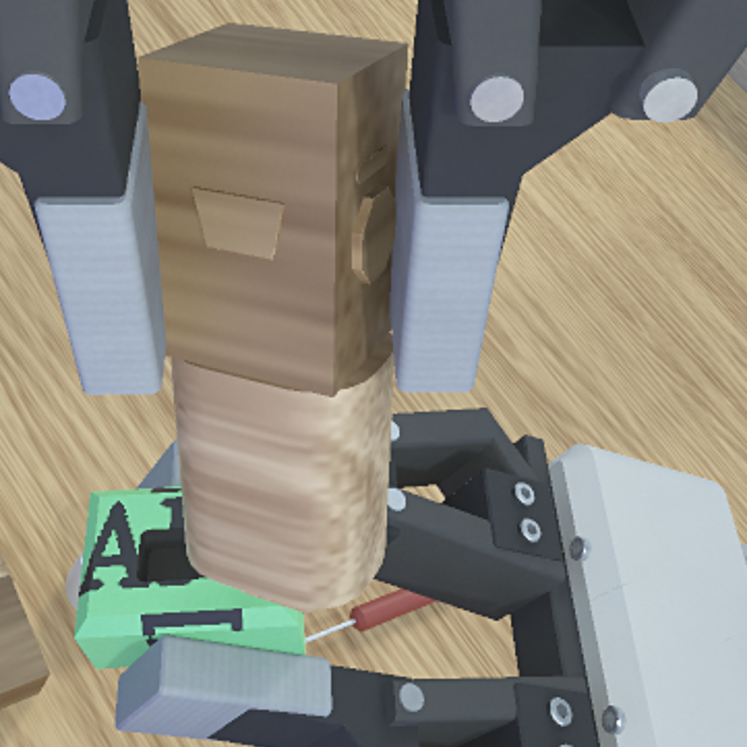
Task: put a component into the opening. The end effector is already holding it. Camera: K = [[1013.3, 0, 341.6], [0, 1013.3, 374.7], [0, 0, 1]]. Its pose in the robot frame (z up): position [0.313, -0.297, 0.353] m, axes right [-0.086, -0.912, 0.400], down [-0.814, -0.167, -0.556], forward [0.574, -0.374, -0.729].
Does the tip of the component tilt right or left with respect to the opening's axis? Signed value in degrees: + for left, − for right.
11

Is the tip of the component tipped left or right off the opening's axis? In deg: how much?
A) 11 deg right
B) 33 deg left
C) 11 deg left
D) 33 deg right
C

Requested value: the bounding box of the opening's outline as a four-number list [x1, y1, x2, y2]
[136, 525, 220, 582]

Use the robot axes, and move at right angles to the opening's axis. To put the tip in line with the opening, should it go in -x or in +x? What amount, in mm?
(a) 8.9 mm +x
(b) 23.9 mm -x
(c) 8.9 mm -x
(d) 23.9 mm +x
a

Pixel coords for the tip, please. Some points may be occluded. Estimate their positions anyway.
(286, 585)

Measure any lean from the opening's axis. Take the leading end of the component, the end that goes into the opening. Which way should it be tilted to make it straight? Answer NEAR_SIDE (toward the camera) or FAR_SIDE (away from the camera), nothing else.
FAR_SIDE

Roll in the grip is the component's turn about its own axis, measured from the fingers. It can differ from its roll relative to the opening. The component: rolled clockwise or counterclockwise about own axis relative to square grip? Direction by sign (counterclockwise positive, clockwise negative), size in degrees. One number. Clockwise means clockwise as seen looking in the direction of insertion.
-26

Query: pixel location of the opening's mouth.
(178, 553)

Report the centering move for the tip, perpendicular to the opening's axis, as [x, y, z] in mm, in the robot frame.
[8.9, 14.9, -7.3]

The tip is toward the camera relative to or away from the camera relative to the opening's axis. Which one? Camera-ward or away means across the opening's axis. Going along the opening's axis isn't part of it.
toward

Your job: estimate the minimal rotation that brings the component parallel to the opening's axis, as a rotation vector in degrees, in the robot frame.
[-5, -21, 11]

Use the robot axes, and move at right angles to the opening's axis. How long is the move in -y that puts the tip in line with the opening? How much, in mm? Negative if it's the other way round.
-14.9

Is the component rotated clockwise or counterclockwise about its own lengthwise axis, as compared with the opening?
clockwise

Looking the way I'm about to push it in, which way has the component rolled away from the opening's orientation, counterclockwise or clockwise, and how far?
Clockwise, 26°.

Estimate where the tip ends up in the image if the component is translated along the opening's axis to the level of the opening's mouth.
(289, 596)

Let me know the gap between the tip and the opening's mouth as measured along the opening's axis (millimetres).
4.3 mm

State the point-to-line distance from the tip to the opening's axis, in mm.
18.9 mm
